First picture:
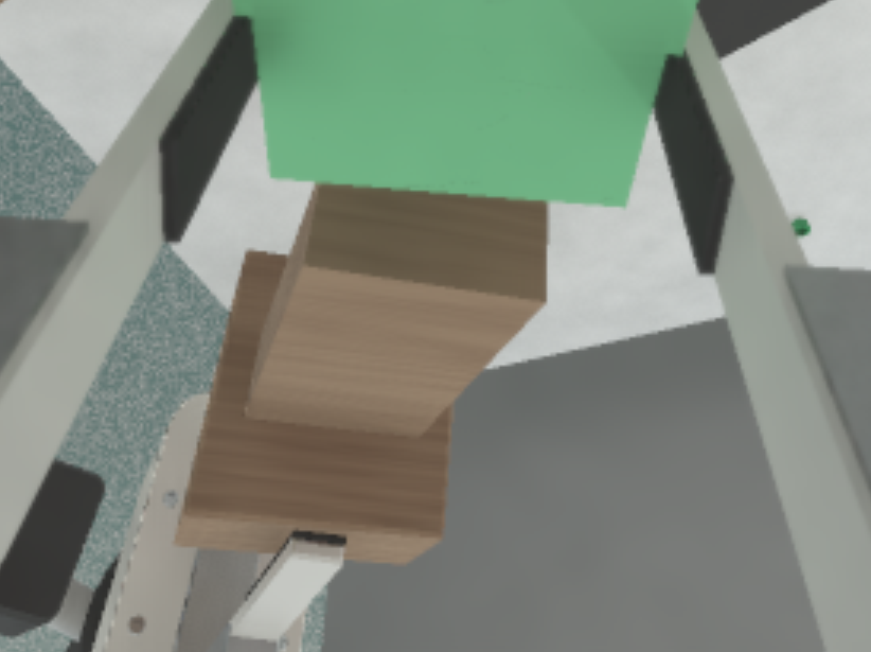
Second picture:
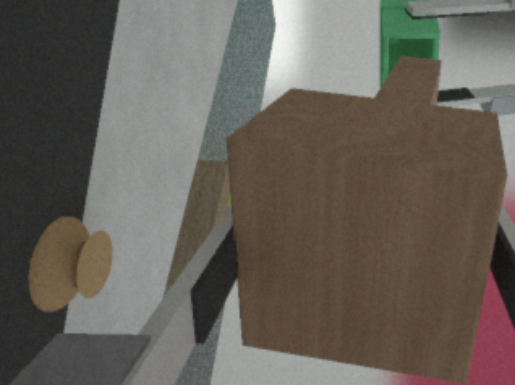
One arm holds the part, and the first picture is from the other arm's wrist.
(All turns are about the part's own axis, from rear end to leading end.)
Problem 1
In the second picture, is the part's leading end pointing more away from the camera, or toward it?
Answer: away
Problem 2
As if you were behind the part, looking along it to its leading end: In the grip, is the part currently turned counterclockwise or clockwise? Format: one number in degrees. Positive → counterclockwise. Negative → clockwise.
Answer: -1
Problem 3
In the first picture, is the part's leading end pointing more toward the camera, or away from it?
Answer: toward
